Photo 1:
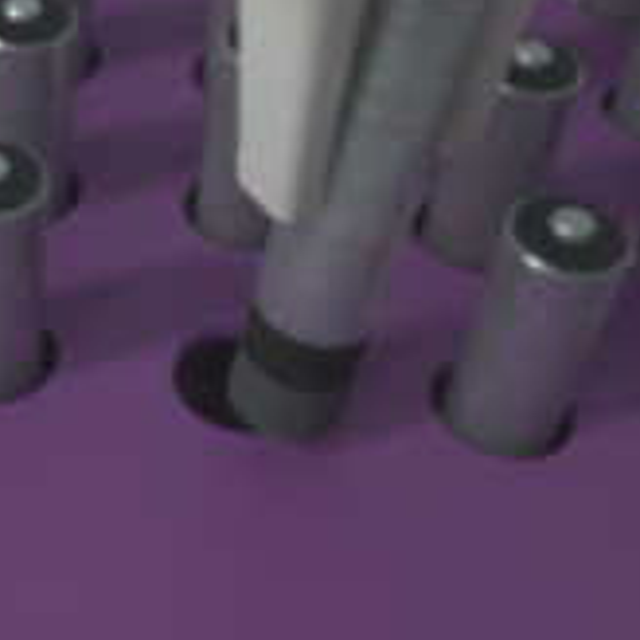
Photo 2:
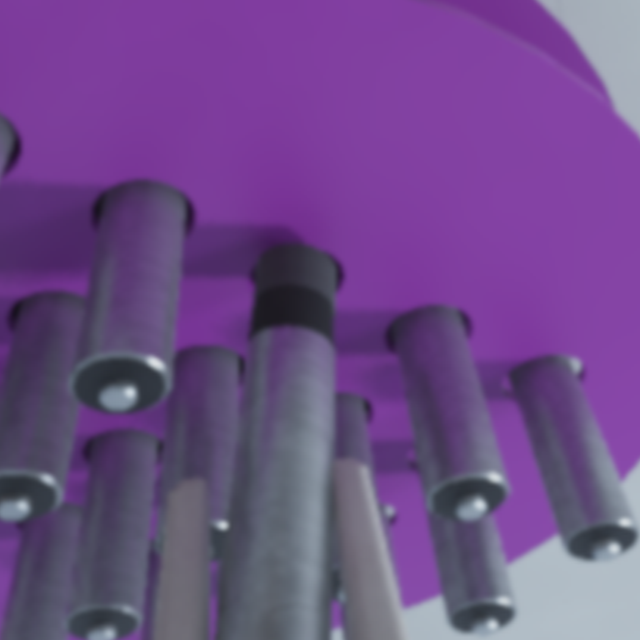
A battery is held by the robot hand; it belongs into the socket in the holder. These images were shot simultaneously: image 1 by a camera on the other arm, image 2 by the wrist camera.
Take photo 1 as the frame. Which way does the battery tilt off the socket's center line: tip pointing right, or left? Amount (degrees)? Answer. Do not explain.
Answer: Left, 4.3°
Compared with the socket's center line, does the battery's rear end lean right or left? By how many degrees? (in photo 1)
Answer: Right, 4.3°
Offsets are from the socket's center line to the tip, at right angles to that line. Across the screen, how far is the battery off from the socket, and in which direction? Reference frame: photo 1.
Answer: 4.0 mm to the right
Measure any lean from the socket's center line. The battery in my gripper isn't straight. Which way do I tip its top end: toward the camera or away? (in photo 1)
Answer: Toward the camera.
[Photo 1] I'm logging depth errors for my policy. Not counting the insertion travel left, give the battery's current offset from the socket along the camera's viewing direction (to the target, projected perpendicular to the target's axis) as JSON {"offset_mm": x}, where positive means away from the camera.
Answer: {"offset_mm": -3.9}
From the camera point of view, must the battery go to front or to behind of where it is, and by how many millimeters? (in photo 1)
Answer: To behind, 3.9 mm
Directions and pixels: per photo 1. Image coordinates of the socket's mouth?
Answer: [243, 377]
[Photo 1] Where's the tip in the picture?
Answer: [283, 401]
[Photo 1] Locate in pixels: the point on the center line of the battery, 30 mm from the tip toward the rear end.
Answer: [375, 122]
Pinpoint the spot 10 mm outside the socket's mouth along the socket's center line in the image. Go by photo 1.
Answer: [257, 302]
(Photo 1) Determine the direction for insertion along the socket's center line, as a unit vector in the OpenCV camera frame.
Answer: [-0.04, 0.71, 0.70]
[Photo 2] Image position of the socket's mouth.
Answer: [296, 279]
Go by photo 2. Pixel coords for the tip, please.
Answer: [295, 266]
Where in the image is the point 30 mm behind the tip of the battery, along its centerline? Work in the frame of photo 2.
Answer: [278, 541]
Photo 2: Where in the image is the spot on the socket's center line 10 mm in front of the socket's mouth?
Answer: [302, 349]
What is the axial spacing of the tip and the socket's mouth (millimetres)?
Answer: 2.1 mm
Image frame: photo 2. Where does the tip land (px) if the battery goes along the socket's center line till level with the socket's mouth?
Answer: [294, 252]
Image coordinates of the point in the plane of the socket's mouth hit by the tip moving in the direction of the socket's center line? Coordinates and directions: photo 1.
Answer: [279, 417]
